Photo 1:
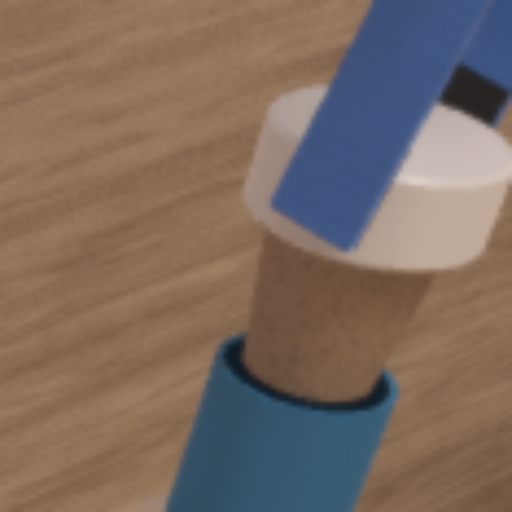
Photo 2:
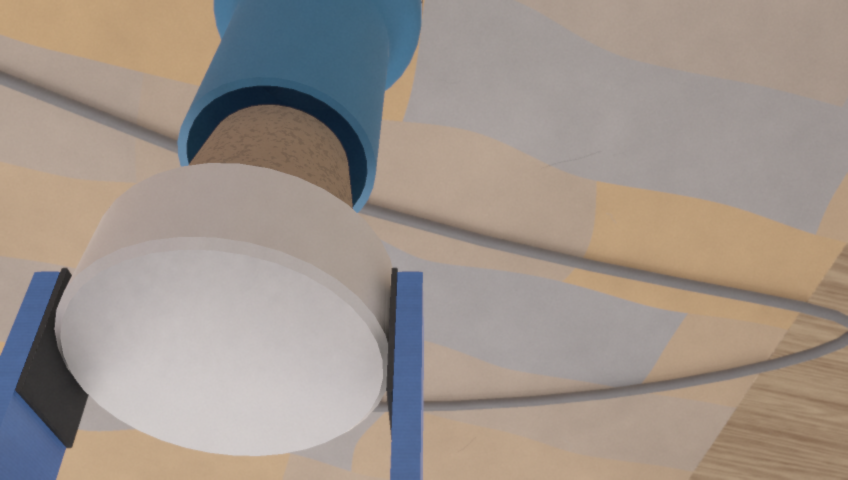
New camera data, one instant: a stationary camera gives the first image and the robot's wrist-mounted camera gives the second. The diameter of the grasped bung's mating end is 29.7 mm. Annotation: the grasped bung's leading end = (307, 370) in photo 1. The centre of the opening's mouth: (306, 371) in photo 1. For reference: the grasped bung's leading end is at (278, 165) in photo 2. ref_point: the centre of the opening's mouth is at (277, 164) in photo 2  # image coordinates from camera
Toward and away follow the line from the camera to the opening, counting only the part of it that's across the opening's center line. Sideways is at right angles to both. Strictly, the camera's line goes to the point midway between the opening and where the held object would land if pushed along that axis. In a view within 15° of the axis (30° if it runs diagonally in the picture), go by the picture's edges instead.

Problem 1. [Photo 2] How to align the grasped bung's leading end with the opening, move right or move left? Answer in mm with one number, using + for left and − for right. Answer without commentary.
0

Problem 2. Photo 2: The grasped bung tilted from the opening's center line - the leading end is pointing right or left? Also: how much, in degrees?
0.4° left
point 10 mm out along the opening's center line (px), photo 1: (325, 319)
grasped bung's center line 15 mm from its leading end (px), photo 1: (336, 290)
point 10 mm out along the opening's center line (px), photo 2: (267, 201)
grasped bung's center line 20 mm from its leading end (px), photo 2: (257, 244)
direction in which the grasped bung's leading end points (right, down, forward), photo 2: [0.00, -0.66, 0.75]
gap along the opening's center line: 0 mm
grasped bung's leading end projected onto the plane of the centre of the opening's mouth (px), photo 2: (278, 164)
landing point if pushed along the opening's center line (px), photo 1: (307, 371)
